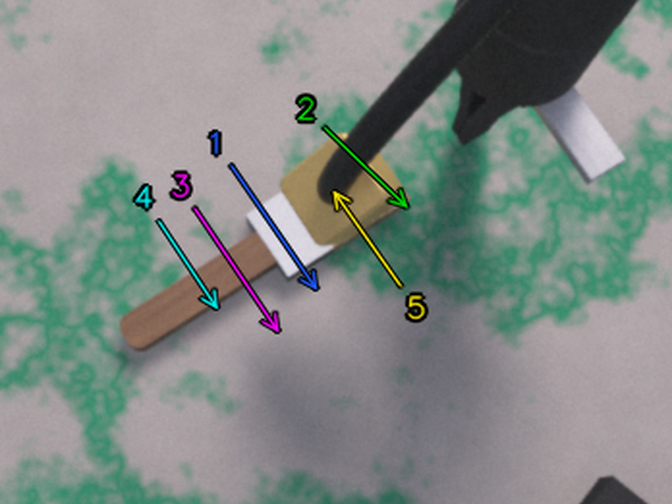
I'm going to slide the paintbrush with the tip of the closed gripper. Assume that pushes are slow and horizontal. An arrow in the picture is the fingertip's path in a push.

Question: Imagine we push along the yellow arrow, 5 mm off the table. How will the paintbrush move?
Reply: It slides, and turns counterclockwise by about 20° (seen from above).
